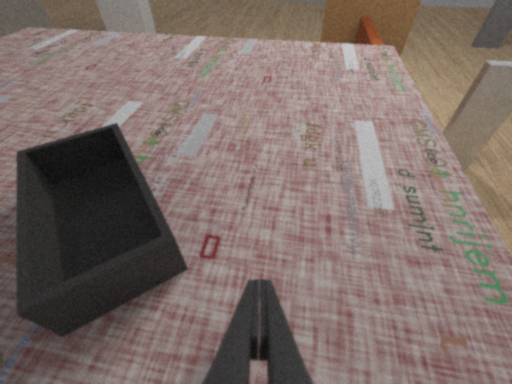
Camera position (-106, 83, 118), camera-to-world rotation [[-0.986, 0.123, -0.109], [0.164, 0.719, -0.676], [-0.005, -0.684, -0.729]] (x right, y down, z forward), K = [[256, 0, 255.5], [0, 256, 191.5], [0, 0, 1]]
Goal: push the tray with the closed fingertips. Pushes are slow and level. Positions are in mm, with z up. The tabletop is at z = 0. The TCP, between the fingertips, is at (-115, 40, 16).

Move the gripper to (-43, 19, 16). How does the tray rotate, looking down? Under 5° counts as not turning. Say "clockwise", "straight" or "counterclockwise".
clockwise

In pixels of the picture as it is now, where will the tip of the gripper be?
(87, 266)

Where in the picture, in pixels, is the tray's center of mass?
(99, 210)

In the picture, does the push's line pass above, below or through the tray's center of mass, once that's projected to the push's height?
Below it

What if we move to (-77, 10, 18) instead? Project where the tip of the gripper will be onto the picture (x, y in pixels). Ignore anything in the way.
(168, 235)

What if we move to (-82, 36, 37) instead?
(163, 265)
